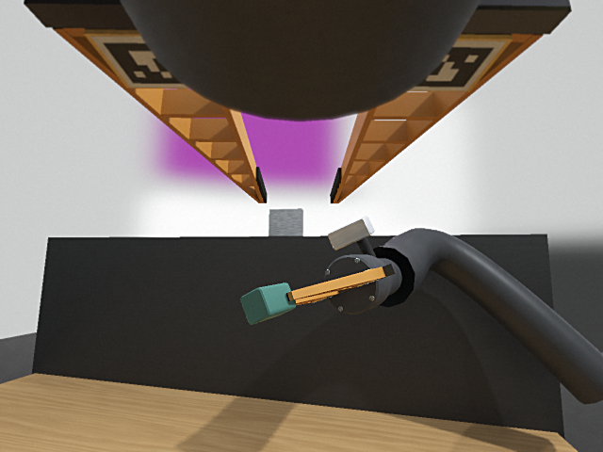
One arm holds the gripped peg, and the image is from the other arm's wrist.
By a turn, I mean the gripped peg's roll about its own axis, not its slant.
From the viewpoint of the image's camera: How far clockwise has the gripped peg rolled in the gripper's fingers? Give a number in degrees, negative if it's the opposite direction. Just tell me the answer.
-4.8
